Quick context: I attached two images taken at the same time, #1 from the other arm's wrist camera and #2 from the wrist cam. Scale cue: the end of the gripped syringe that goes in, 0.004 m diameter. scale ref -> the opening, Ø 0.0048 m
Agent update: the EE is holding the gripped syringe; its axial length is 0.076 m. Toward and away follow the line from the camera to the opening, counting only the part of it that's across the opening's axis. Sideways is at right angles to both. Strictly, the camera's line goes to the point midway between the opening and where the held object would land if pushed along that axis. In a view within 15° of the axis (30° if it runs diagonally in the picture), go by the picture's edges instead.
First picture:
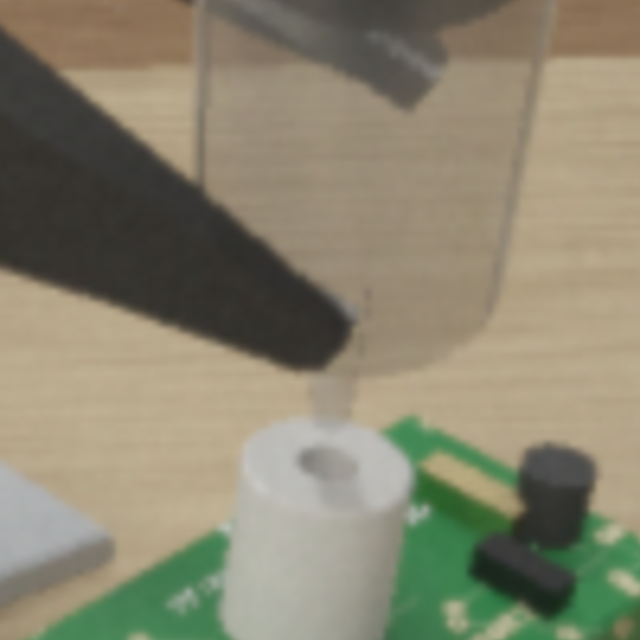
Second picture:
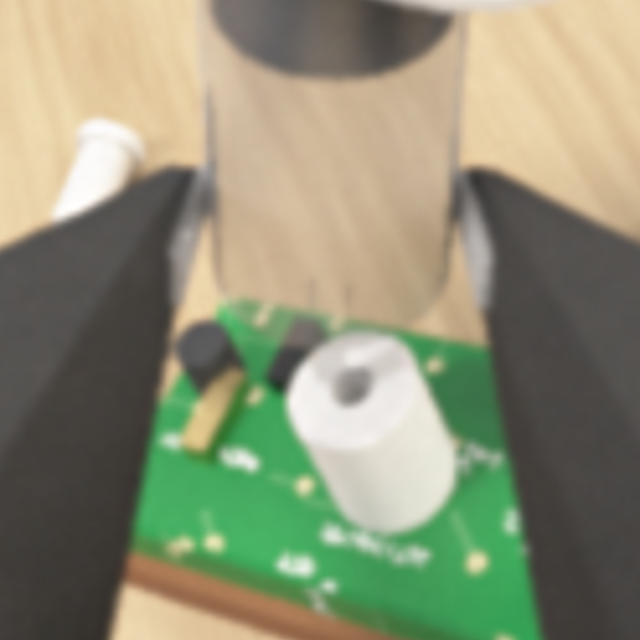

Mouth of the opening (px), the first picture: x=328, y=463
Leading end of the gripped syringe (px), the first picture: x=330, y=415
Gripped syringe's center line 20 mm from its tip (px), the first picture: x=350, y=232
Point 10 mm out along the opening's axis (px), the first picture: x=345, y=352
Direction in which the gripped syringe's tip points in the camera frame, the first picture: [-0.04, 0.55, 0.83]
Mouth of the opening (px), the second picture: x=351, y=386
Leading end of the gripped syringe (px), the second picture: x=329, y=371
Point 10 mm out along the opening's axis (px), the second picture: x=320, y=324
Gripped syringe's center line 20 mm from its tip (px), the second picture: x=331, y=230
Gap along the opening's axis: 3.6 mm
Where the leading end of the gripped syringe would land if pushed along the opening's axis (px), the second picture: x=340, y=393
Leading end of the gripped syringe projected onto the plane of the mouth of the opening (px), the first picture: x=324, y=453

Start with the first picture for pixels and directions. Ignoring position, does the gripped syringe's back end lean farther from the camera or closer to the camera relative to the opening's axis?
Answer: Closer

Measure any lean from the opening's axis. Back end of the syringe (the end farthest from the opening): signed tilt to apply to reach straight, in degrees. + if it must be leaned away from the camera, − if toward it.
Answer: 18°

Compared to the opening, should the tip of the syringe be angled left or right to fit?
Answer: Left.

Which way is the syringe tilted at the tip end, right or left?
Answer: Right

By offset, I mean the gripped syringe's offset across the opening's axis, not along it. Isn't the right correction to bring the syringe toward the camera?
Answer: Yes

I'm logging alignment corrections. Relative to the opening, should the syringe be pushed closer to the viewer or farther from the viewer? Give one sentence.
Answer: It should be pushed closer to the viewer.

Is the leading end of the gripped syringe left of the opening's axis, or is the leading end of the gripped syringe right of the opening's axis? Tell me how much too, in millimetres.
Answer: 0.4 mm left
